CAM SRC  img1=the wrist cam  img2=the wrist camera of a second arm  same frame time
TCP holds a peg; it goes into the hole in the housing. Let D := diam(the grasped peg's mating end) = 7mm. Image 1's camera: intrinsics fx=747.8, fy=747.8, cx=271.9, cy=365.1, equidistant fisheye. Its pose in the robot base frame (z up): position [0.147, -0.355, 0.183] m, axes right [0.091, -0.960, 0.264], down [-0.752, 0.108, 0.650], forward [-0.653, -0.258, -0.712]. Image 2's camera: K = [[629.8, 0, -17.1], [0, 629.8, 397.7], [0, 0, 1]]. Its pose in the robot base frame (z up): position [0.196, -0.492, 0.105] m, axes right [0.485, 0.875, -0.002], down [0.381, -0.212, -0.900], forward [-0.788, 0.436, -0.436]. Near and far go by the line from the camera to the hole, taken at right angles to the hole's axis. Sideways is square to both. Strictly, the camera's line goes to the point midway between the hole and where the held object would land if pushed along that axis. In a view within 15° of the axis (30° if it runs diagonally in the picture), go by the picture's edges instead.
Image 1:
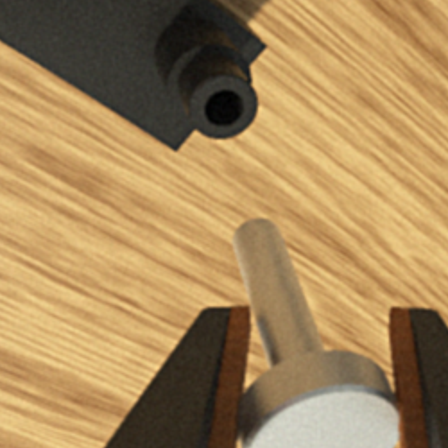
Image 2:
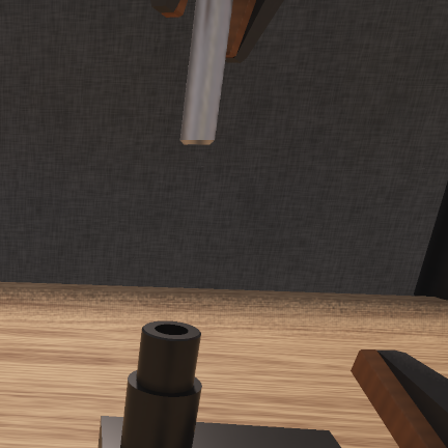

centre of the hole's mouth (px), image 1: (224, 108)
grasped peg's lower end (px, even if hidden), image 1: (255, 234)
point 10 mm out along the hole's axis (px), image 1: (236, 129)
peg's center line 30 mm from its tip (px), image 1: (306, 385)
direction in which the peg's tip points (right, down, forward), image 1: [-0.21, -0.70, 0.68]
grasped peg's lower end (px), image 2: (196, 144)
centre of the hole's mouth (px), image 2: (171, 329)
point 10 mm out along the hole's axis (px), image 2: (177, 287)
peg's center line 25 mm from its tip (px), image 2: (213, 8)
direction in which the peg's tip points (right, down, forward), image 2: [-0.01, 0.93, 0.36]
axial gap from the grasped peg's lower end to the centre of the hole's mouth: 39.8 mm
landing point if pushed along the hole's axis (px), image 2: (172, 322)
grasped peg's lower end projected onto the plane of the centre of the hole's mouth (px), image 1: (203, 126)
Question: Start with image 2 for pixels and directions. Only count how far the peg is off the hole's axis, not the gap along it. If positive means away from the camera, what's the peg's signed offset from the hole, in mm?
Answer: +5.2 mm
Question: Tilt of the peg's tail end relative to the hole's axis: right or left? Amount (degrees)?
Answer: left, 1 degree
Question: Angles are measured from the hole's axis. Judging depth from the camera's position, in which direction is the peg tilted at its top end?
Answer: Away from the camera's position
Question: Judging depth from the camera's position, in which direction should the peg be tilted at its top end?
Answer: Toward the camera's position
